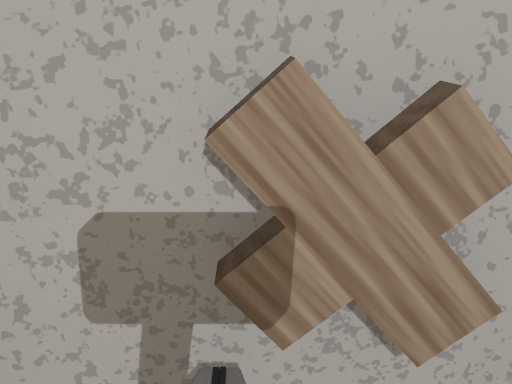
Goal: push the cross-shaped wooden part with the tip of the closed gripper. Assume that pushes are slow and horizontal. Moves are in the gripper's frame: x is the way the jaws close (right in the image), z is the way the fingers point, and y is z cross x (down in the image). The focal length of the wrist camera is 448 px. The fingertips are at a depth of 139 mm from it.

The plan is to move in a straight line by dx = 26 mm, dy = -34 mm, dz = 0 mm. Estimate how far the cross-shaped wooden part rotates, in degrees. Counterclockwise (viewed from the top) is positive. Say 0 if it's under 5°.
0

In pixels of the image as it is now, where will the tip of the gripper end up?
(308, 275)

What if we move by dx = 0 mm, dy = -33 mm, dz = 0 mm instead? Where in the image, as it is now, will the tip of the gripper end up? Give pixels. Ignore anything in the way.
(216, 279)
